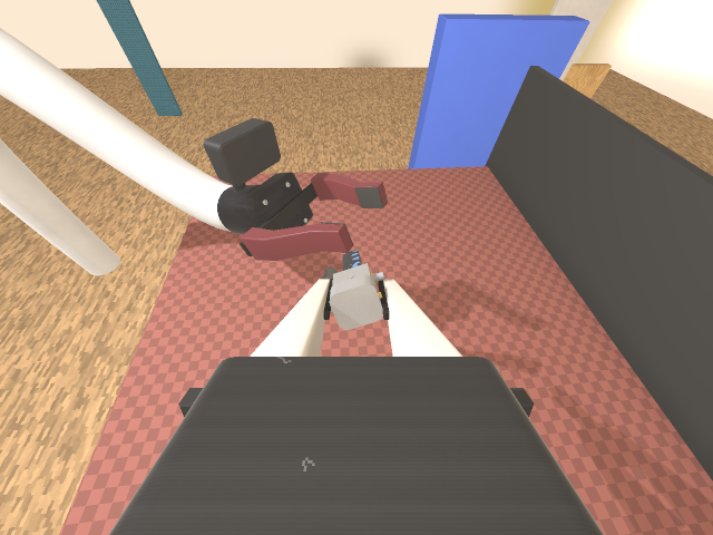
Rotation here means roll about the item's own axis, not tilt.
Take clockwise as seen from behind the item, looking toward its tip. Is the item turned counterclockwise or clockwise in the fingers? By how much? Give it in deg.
counterclockwise, 18°
